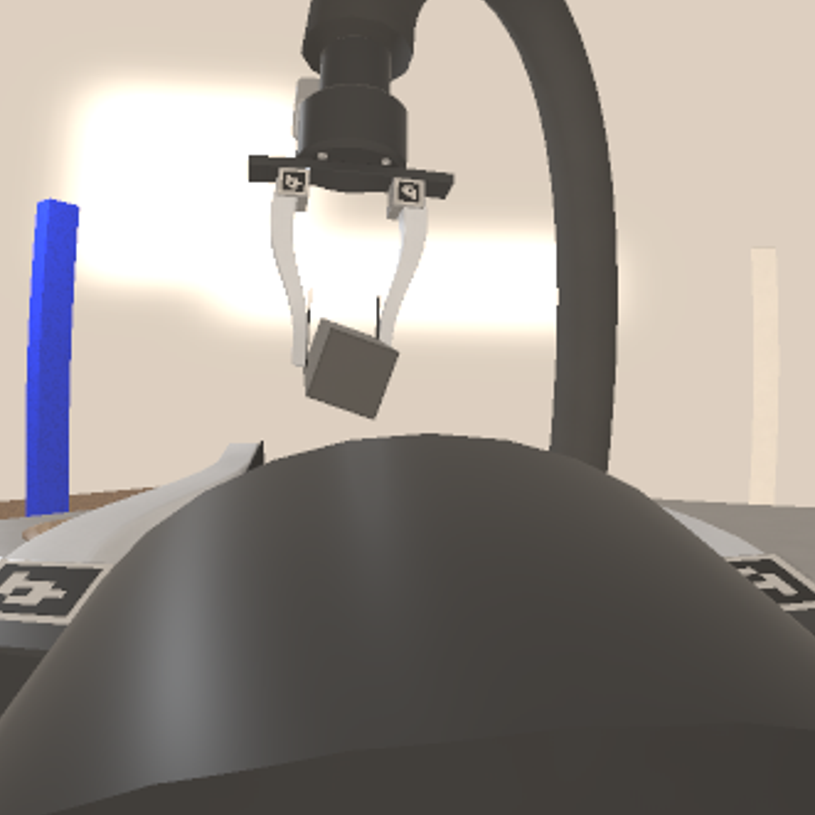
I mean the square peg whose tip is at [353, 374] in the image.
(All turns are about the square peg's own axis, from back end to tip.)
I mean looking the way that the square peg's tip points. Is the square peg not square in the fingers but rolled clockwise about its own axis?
no
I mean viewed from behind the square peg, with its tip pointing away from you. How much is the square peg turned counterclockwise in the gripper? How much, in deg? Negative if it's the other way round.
15.5
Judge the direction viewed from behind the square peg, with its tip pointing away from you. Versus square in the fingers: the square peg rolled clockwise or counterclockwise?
counterclockwise
